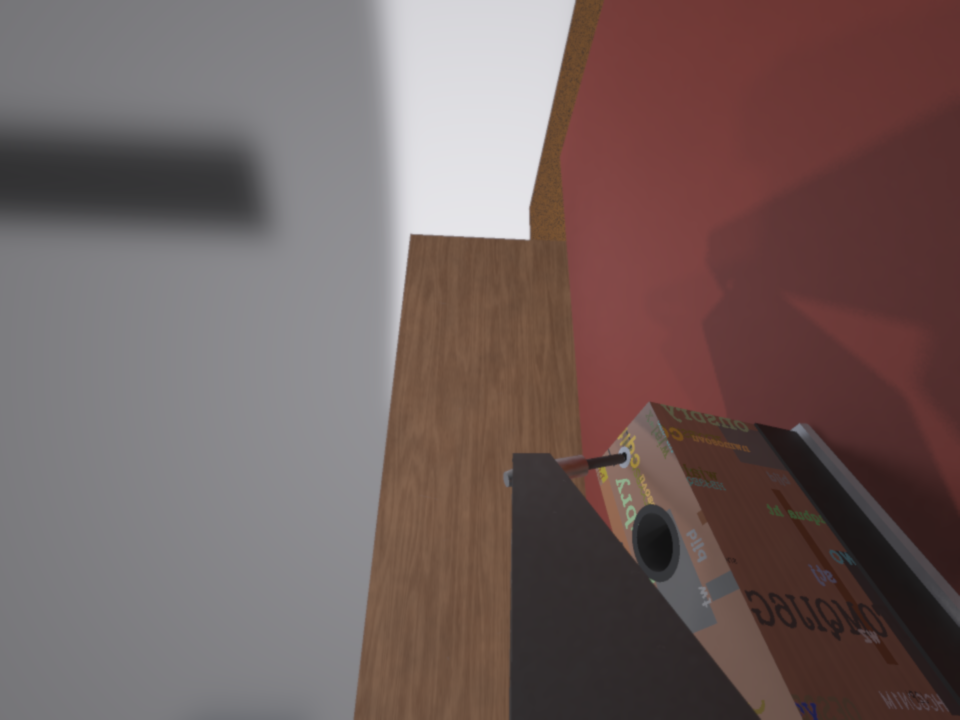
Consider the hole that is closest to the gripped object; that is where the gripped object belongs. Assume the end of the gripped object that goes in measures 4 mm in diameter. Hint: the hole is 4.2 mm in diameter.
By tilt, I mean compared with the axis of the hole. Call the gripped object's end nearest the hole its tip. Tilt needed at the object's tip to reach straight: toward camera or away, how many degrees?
Toward, 5°
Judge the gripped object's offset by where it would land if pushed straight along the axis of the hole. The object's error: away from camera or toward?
Toward the camera.
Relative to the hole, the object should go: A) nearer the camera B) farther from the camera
B
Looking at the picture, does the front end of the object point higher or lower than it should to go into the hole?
higher
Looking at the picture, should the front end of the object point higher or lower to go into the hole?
lower
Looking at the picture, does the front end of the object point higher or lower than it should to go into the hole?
higher
